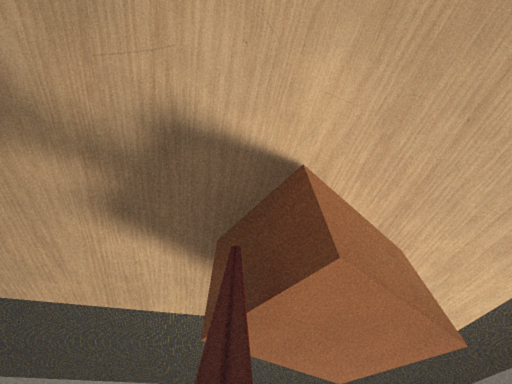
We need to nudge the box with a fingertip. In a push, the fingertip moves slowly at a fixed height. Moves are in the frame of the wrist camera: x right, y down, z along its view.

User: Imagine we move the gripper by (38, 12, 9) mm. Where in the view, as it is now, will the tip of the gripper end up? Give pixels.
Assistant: (296, 263)

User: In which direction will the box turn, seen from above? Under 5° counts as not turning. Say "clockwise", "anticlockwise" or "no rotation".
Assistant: clockwise

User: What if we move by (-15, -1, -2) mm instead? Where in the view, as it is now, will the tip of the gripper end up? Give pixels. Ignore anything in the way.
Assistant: (211, 248)
